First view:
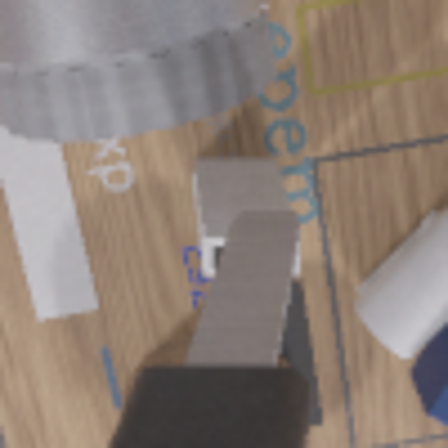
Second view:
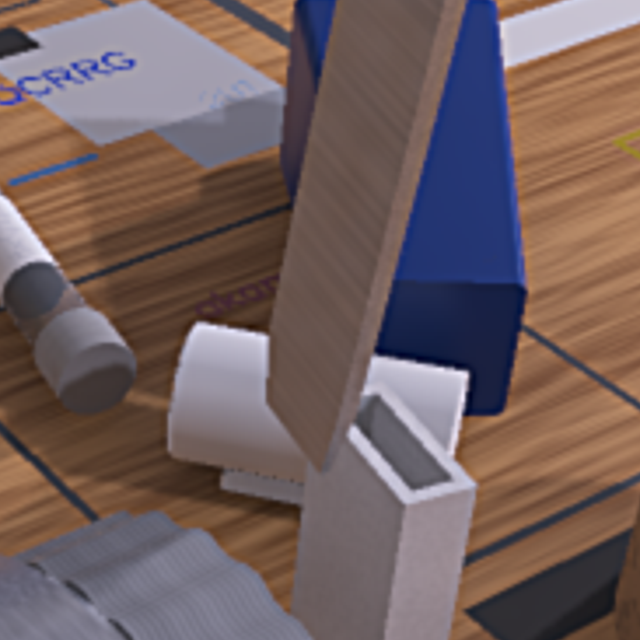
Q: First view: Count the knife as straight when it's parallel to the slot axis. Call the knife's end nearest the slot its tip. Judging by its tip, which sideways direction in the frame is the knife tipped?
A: Right
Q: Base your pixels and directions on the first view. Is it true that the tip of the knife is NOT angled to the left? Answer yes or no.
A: yes
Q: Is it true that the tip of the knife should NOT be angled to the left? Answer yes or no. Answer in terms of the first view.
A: no
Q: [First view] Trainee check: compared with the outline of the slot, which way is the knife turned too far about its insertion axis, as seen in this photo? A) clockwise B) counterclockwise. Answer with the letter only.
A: B
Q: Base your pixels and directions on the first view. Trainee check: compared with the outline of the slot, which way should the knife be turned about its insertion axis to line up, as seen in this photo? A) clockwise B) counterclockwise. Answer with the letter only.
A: A
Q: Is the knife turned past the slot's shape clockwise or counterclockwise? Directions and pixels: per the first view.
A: counterclockwise
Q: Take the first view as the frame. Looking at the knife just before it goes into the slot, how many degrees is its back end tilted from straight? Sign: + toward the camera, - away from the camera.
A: +4°
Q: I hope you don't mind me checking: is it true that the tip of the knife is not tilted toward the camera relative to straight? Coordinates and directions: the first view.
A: Yes
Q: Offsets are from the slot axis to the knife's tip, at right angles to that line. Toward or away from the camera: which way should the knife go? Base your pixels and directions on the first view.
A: Away from the camera
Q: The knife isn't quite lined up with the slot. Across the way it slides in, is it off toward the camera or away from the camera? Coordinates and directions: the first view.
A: toward
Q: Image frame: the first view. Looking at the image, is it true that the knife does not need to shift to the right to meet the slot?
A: Yes
